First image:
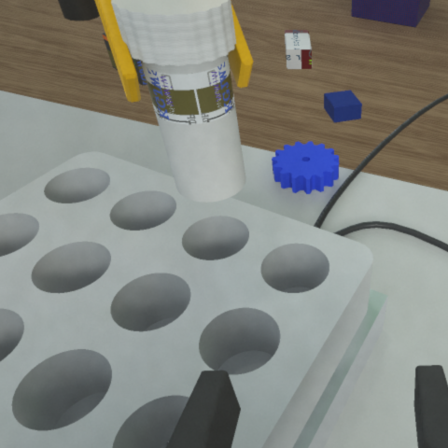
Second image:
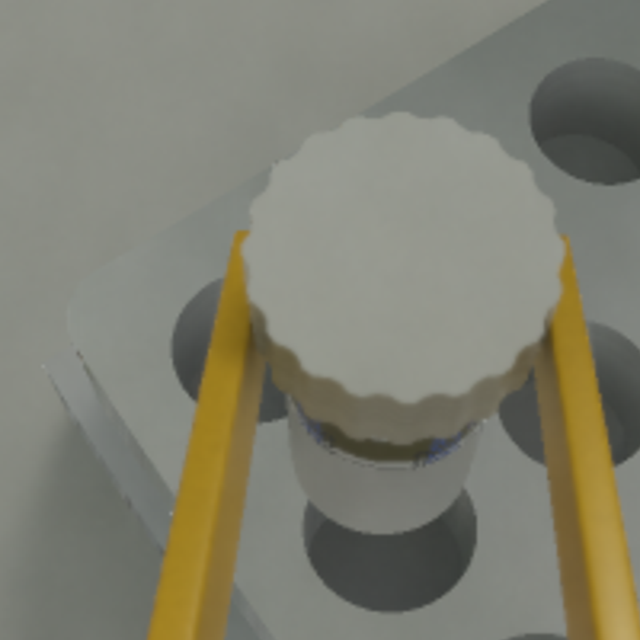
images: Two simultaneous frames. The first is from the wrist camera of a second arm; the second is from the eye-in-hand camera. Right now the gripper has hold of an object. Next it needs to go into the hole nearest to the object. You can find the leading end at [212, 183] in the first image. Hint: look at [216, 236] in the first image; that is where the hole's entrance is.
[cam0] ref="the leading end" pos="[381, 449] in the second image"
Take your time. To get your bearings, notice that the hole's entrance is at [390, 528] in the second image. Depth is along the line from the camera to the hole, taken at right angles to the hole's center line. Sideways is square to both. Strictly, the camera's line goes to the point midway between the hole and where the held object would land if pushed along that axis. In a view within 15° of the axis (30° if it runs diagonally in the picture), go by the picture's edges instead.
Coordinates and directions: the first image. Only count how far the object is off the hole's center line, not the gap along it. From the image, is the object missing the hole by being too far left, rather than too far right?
No
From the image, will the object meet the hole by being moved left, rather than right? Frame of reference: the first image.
Yes
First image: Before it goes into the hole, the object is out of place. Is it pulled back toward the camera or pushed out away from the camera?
Pulled back
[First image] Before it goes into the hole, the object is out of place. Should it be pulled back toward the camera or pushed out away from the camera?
Pushed out
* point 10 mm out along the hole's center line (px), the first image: [212, 220]
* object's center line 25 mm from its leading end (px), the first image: [200, 126]
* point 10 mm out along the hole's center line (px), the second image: [392, 513]
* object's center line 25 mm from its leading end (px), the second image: [388, 392]
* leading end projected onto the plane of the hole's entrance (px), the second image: [375, 505]
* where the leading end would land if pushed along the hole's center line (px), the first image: [224, 240]
